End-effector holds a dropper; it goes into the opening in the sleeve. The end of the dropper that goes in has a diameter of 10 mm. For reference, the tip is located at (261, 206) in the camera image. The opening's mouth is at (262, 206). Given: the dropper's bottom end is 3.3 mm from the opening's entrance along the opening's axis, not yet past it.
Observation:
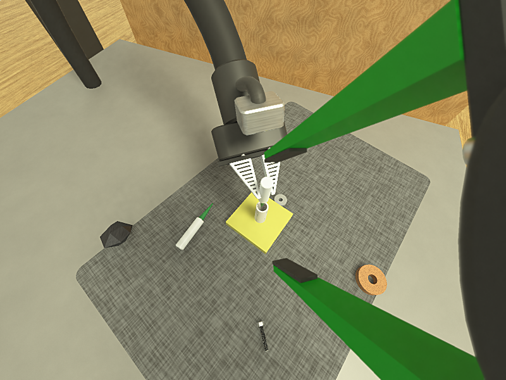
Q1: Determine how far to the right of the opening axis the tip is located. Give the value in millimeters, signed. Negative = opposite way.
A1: -1.5
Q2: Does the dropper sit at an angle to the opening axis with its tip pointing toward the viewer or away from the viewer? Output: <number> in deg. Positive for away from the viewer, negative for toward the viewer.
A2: 9
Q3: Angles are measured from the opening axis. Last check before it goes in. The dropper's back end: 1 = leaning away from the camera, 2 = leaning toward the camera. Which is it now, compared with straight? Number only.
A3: 2
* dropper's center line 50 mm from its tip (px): (263, 195)
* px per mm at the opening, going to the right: 0.6
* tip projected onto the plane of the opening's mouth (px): (261, 207)
